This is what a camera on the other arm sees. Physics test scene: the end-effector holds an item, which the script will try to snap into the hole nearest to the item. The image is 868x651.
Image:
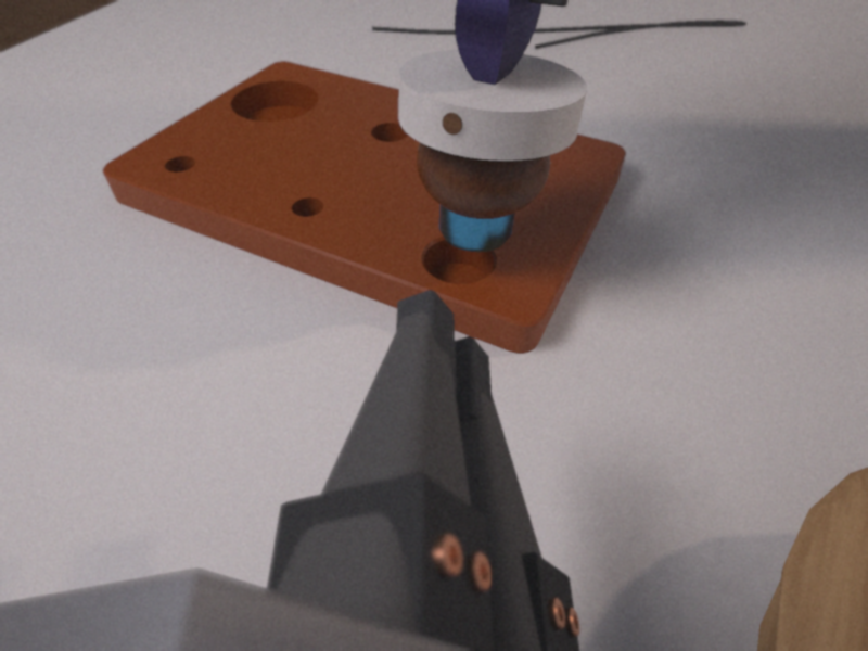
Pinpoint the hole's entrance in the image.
(459, 258)

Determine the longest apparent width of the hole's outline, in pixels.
70 px

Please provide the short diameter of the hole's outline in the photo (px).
46 px

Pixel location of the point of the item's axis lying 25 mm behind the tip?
(482, 165)

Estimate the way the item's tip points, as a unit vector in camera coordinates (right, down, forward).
[-0.05, 0.75, 0.66]

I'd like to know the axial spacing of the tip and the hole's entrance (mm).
12.9 mm

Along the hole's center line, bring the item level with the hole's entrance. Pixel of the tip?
(472, 262)

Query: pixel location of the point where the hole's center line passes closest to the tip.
(461, 229)

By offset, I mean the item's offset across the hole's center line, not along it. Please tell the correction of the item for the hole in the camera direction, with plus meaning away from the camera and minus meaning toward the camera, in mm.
+1.6 mm

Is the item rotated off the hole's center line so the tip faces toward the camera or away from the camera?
Toward

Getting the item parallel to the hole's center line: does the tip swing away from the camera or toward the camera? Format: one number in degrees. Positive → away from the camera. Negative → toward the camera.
7

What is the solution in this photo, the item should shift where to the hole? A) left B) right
A

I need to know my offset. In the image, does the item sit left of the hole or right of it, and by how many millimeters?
Right of it, 4.8 mm

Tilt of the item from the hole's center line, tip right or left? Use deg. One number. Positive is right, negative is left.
-1
